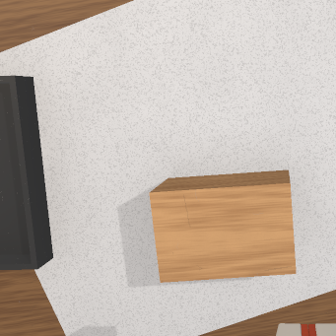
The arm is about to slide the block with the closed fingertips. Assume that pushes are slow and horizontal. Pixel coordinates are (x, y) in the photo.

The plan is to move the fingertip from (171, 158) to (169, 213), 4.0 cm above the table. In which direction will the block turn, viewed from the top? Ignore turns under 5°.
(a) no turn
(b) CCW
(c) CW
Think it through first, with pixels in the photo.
In the photo, it goes mostly down.
The center of mass is at (228, 222). Projected to the push's height, it's at (226, 228).
The push's line passes left of the center of mass.
Pushing down, left of the center of mass, turns it counterclockwise.
Answer: b
